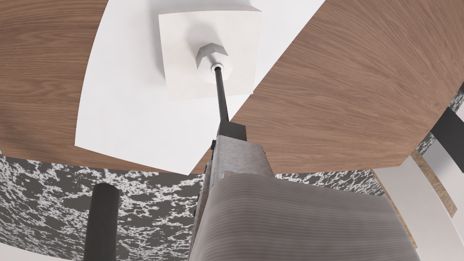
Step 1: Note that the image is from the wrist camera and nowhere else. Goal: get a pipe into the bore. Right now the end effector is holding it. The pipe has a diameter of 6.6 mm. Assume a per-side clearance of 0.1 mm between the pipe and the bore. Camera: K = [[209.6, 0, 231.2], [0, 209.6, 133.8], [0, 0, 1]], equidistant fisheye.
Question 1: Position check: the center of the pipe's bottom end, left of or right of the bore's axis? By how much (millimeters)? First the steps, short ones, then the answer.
Tip at (218, 72), bore at (217, 69)
Gap along the axis ≈ 7.5 mm
Pushed straight in, it lands at (217, 69)
Its miss has a component of 0.4 px left
Scale that way ≈ 0.94 px/mm
Offset = 0.4 / 0.94 = 0.4 mm
So: Left, 0.4 mm
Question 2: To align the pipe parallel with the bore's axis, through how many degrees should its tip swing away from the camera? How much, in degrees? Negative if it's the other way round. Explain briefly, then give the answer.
Tip at (218, 72)
50 mm back along its center line: (222, 100)
If it were straight, that would be at (228, 98)
The difference has a component of 0.0 px farther from the camera
At about 0.95 px/mm, that's 0.0 / 0.95 = 0.0 mm
Its tail end leans asin(0.0 / 50) = 0° that way
So: 0
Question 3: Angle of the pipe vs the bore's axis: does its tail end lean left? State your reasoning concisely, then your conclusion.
Tip at (218, 72)
50 mm back along its center line: (222, 100)
If it were straight, that would be at (228, 98)
The difference has a component of 6.3 px left
At about 1.18 px/mm, that's 6.3 / 1.18 = 5.3 mm
Its tail end leans asin(5.3 / 50) = 6° that way, so its tip points right
So: Yes
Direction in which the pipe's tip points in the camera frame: [-0.11, -0.71, 0.69]
